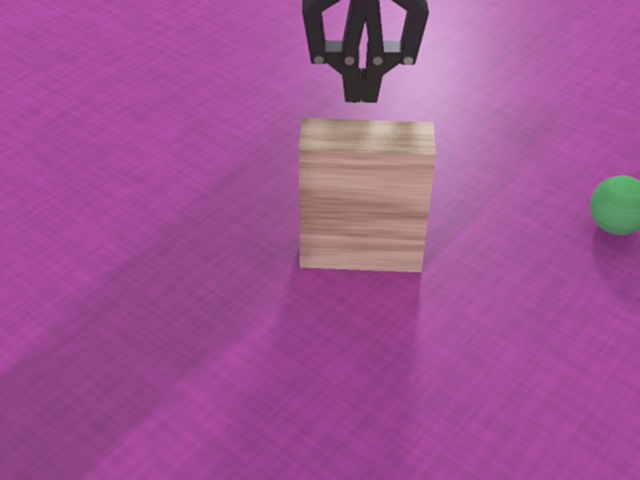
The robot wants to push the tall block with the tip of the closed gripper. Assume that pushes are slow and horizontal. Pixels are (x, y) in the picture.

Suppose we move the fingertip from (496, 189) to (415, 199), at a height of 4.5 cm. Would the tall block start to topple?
No.

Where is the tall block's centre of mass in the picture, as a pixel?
(363, 197)
